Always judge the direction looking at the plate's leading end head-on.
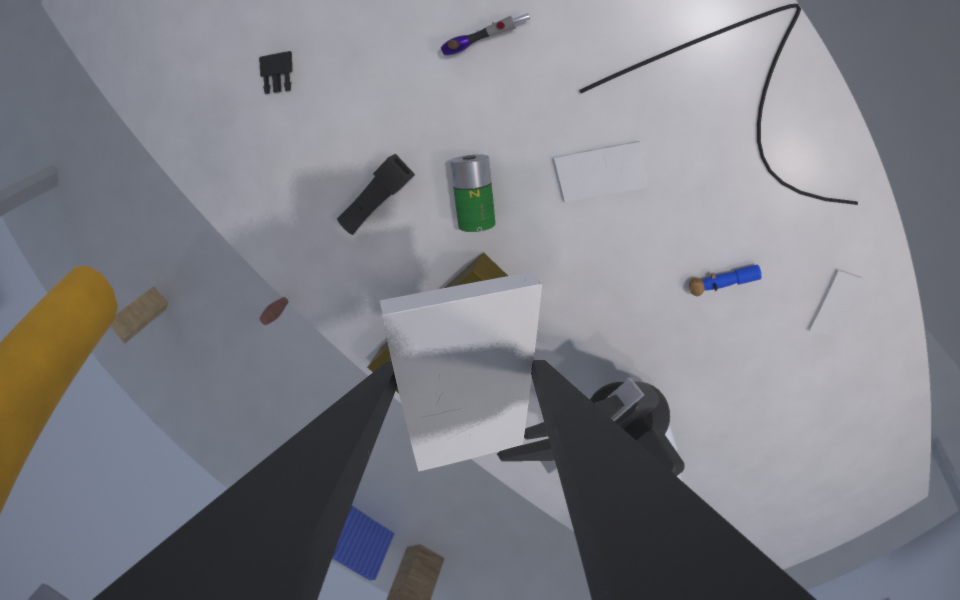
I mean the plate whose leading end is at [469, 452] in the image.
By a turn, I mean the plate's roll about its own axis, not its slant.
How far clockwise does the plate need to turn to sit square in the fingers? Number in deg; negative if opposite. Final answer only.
-17
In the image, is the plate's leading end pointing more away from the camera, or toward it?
away
